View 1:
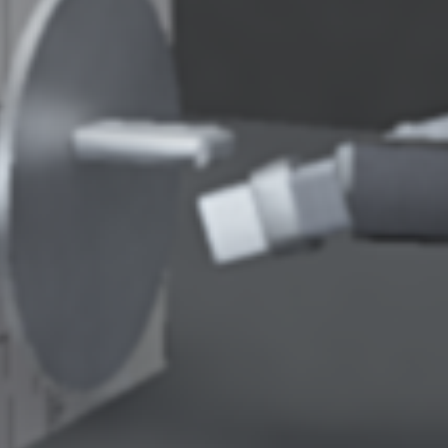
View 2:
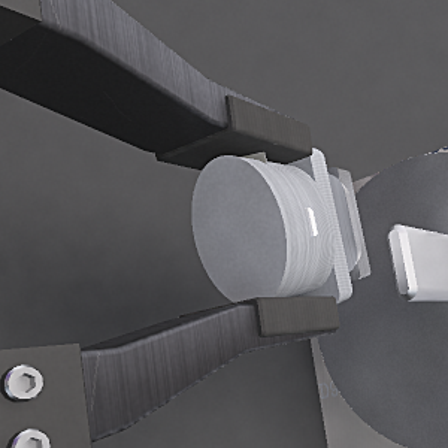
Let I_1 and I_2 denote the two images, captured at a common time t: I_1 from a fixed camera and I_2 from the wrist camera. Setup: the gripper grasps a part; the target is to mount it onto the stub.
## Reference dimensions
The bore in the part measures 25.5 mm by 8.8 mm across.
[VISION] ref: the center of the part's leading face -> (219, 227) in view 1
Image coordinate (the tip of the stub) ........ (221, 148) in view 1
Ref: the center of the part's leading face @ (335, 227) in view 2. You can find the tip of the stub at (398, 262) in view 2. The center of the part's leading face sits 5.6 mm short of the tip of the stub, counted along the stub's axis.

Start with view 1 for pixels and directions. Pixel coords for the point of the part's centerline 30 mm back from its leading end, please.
(338, 193)
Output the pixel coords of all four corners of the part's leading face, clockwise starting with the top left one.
(198, 198), (221, 190), (240, 254), (217, 266)
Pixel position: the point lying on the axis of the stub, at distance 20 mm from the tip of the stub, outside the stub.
(297, 153)
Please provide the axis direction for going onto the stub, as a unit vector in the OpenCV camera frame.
[-0.94, -0.09, 0.32]
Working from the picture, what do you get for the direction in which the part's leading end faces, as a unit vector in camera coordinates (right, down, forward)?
[-0.95, 0.26, 0.18]
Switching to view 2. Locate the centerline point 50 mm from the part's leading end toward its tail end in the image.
(268, 231)
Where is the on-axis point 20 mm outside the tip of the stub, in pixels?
(359, 257)
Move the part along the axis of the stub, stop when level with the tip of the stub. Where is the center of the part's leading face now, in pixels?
(346, 229)
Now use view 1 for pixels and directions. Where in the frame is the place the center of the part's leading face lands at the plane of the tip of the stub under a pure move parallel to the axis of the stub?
(198, 225)
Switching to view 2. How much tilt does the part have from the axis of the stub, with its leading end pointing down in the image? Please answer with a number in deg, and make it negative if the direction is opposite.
-4
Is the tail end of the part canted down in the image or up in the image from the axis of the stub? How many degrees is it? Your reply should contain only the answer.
Down, 4°
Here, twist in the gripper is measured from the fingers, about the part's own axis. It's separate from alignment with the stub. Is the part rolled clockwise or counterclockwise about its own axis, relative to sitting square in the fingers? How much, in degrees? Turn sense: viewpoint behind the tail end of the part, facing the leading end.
0°
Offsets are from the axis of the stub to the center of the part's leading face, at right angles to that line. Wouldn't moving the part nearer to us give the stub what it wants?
Yes
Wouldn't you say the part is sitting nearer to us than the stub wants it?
No
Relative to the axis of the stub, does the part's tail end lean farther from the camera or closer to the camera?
Closer
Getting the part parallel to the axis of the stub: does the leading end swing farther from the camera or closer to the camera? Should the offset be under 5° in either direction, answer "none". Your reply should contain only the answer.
Closer
